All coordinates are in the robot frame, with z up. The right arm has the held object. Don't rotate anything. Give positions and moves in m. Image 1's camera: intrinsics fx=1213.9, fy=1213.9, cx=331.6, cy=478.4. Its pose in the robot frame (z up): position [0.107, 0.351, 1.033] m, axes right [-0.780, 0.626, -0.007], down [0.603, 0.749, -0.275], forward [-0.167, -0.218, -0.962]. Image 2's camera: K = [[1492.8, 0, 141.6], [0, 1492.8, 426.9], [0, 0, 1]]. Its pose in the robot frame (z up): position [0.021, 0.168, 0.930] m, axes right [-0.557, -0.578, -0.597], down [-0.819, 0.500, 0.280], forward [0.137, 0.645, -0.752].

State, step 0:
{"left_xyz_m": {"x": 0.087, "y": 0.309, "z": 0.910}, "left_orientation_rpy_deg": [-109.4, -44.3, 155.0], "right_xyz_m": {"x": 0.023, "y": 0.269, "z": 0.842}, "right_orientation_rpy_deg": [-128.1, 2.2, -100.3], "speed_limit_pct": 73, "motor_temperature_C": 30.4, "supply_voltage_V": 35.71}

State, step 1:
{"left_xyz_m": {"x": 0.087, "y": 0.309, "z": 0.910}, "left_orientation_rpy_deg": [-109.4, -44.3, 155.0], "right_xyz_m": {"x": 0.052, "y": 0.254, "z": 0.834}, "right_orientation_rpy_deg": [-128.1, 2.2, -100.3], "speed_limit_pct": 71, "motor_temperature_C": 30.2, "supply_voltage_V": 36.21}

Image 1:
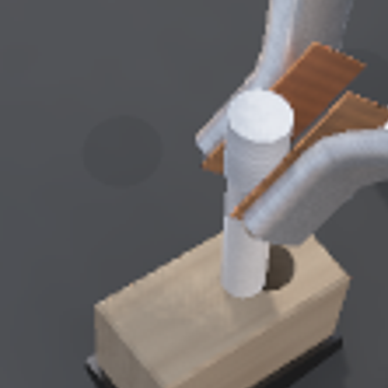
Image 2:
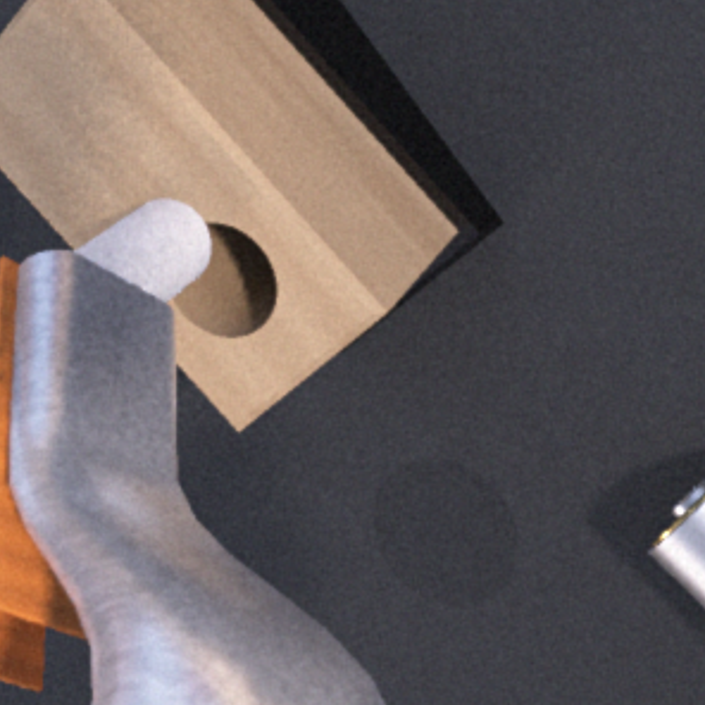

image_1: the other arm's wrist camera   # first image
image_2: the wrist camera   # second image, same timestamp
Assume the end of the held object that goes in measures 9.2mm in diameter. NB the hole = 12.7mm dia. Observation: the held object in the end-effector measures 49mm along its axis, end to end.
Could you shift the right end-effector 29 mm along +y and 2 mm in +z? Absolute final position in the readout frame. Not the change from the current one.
{"x": 0.052, "y": 0.283, "z": 0.836}
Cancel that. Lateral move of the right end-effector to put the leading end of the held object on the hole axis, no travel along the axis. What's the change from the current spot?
{"x": -0.006, "y": -0.001, "z": -0.001}
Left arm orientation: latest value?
[-109.4, -44.3, 155.0]
